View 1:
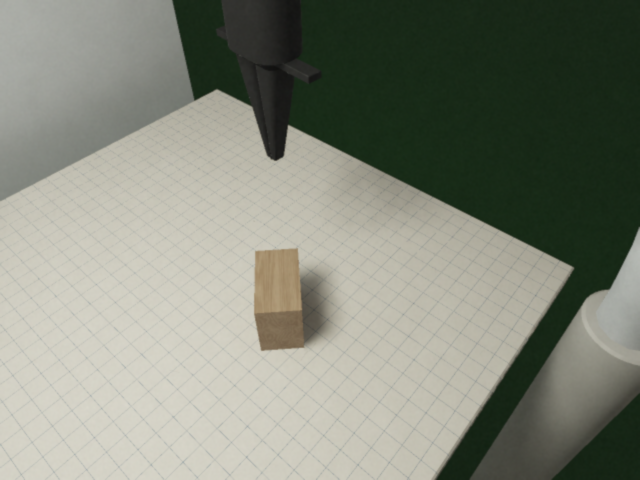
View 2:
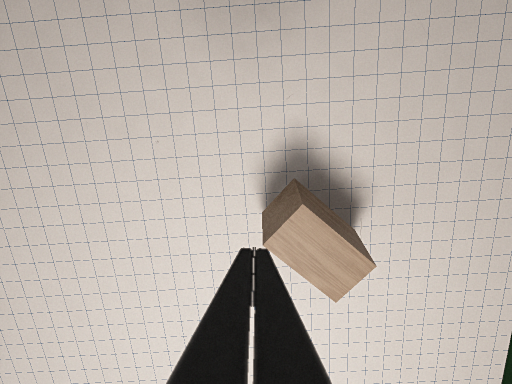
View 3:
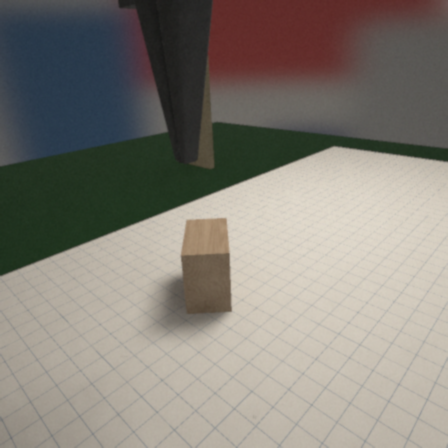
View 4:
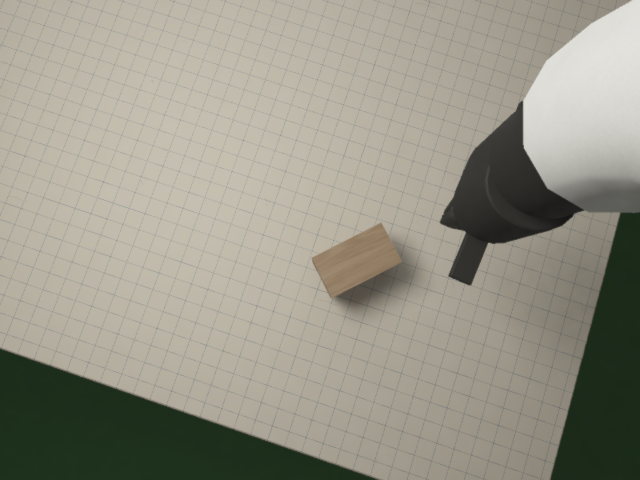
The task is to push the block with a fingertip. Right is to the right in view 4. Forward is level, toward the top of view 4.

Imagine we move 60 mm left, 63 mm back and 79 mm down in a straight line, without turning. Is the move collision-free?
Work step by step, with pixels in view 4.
Path of the gripper's tip: (448, 218) to (363, 298)
Height above the table: 158 mm to 78 mm
Nothing is in the way.
Answer: Yes.
